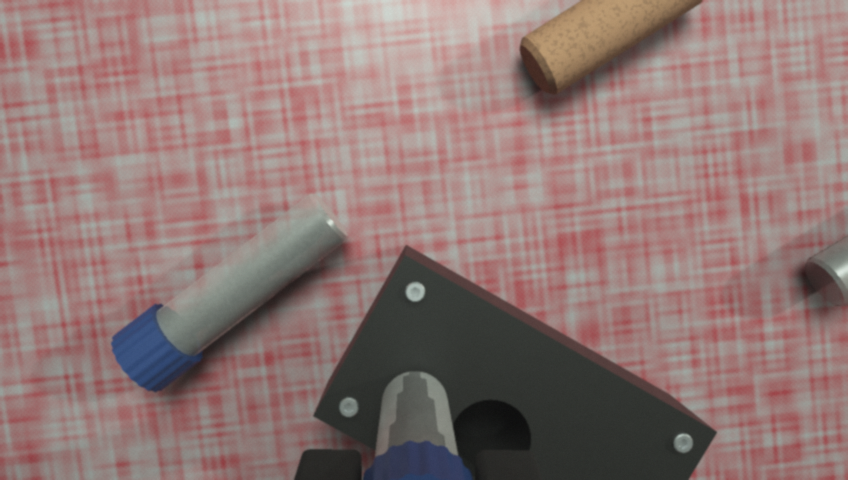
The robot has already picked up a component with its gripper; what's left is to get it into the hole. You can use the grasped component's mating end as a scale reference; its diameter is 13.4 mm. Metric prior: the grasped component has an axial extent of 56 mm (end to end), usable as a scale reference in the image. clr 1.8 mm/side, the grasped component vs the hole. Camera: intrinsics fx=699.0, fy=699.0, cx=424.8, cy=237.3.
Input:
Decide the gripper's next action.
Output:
Move the component 14 mm right and 11 mm away from the camera. Then slide it straight in.

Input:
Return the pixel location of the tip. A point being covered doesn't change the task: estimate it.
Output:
x=414, y=402

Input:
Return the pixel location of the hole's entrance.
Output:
x=490, y=439

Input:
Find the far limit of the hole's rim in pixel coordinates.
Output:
x=497, y=479

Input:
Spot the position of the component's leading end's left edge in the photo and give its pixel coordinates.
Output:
x=385, y=407

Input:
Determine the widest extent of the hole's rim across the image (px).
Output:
82

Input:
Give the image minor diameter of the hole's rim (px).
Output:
79

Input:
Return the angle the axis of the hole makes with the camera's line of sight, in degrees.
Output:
21

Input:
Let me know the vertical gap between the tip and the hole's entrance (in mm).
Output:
1

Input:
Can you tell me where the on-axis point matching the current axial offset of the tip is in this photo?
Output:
x=490, y=441

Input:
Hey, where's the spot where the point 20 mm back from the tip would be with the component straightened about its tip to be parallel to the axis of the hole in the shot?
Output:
x=415, y=436
